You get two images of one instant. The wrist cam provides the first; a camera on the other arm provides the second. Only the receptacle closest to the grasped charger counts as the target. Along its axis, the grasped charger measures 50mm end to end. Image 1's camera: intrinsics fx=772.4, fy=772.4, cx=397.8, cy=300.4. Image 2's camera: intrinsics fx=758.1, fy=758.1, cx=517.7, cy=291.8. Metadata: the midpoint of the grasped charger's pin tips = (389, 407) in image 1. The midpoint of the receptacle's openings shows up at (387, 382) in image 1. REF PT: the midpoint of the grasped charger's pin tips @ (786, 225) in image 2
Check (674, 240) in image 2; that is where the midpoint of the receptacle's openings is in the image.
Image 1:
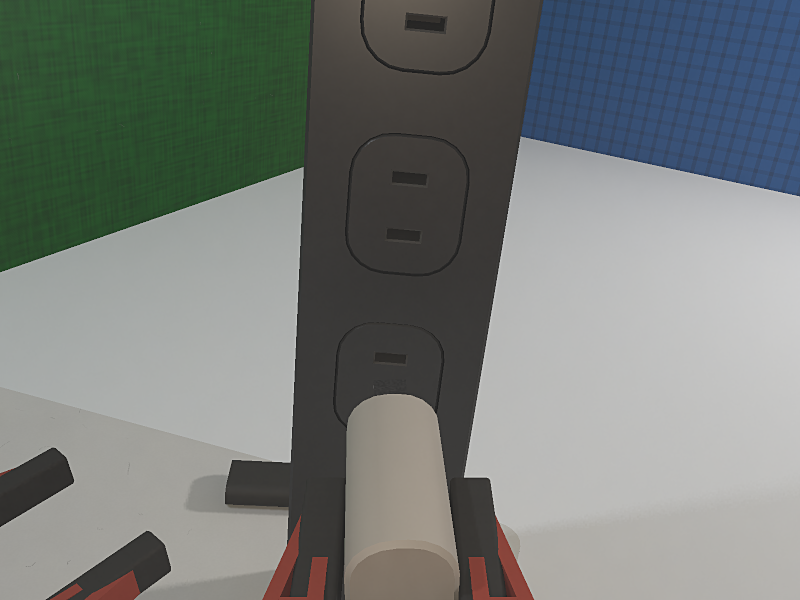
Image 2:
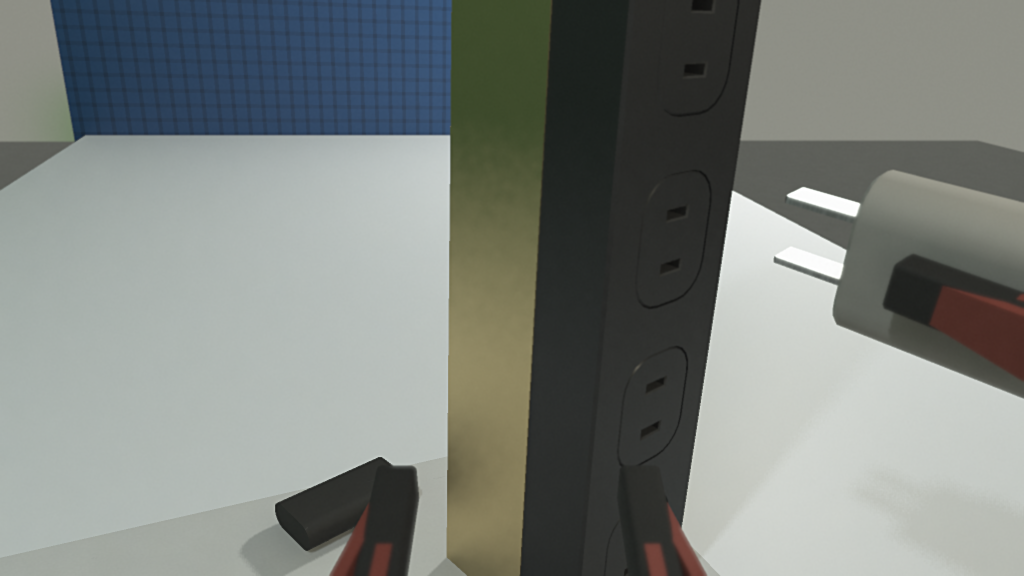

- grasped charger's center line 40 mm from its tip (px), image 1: (399, 566)
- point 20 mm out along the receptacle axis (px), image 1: (386, 431)
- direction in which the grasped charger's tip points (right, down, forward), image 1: [-0.05, -0.50, 0.87]
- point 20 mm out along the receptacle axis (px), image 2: (751, 265)
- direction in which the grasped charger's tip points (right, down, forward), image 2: [-0.70, -0.35, 0.62]
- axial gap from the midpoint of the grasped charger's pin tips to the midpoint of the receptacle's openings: 26 mm
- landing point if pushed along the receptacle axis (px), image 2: (679, 196)
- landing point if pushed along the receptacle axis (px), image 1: (390, 344)

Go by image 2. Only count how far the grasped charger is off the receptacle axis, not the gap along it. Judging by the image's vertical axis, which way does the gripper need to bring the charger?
Down

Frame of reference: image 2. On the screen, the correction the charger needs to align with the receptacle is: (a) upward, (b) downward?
(b) downward

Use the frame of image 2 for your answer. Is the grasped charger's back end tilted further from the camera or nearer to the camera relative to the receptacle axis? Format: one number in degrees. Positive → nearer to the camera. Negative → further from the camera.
-4.1

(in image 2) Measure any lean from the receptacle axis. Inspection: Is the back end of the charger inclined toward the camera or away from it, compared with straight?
The back end is inclined 4.1° away from the camera.

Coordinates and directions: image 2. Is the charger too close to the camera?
Yes.

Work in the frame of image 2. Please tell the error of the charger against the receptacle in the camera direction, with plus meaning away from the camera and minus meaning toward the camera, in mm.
-4 mm

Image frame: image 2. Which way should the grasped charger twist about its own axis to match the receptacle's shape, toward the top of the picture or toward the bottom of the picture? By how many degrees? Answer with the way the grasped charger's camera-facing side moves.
up, 5.5 degrees

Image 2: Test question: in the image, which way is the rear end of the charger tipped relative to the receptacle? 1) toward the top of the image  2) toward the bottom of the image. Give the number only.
2

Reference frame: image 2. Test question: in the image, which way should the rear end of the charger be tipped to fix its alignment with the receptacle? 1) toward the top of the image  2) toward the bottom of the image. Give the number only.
1

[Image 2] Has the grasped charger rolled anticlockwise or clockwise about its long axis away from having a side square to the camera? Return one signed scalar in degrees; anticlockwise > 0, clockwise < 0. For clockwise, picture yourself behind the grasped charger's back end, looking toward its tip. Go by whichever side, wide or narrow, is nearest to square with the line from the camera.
+23.5

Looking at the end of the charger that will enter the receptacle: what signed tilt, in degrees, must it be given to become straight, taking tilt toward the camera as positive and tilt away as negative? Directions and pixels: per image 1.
-4.0°

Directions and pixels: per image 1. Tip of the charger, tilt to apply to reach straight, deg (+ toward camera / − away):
-4.0°
